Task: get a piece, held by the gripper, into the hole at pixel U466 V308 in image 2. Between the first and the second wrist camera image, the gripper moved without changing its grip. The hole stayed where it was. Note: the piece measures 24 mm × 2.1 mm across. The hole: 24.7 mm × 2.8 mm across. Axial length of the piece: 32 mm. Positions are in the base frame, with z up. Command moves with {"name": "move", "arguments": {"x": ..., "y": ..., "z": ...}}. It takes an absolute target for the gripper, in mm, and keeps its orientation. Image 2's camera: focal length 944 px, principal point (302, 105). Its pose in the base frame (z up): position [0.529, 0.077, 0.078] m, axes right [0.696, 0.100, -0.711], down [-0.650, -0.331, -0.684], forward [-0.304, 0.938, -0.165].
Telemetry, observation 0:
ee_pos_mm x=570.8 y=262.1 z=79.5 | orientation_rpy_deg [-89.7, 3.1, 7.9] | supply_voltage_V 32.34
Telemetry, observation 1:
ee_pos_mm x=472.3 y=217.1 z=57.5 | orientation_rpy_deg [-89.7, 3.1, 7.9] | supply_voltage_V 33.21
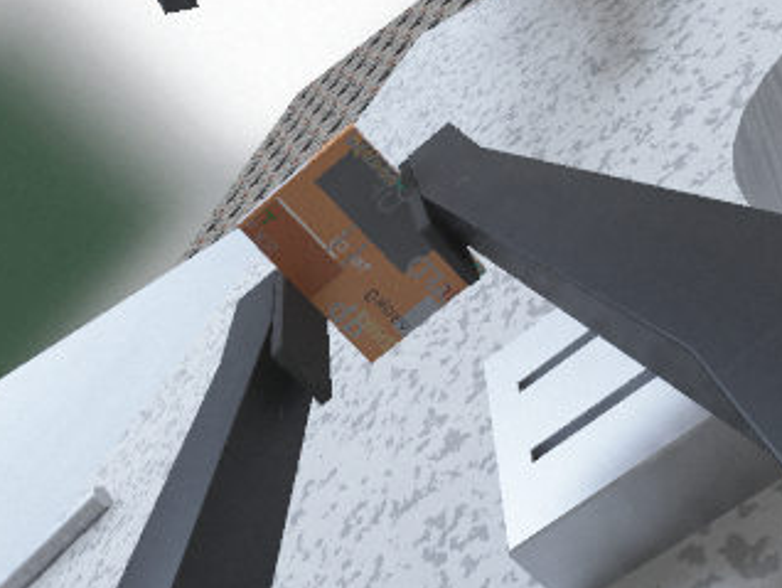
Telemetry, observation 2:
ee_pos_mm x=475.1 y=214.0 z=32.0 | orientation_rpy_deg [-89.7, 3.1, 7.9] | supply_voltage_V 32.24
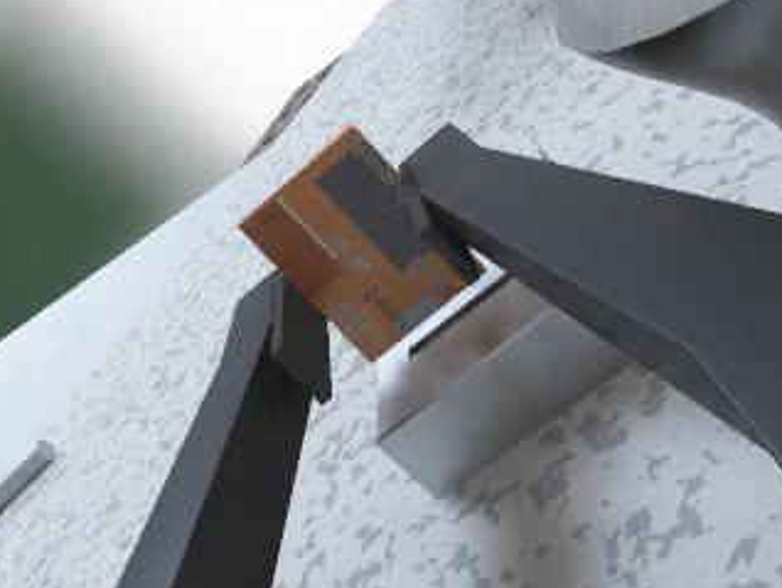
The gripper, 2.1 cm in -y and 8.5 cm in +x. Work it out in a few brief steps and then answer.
Now at x=475.1 y=214.0 z=32.0
Move by x=85.0 y=-21.0 z=0.0
x: 475.1 + 85.0 = 560.1
y: 214.0 - 21.0 = 193.0
z: 32.0 + 0.0 = 32.0
Answer: {"name": "move", "arguments": {"x": 560.1, "y": 193.0, "z": 32.0}}
